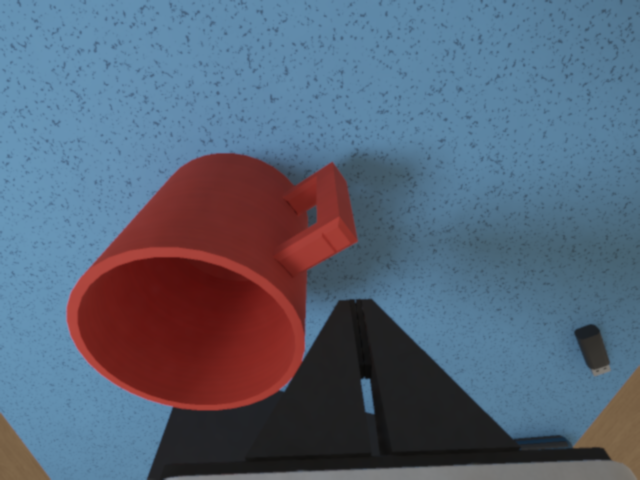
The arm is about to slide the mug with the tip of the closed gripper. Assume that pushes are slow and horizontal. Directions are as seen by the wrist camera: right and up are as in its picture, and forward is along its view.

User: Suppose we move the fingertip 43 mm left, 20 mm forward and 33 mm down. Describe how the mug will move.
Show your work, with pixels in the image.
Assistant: The push goes from (354, 305) to (251, 372).
In the image, it goes mostly left.
The center of mass is at (230, 255). Projected to the push's height, it's at (208, 317).
The push's line passes below the center of mass.
Pushing left, below the center of mass, turns it clockwise.
Answer: It slides, and turns clockwise by about 35° (seen from above).
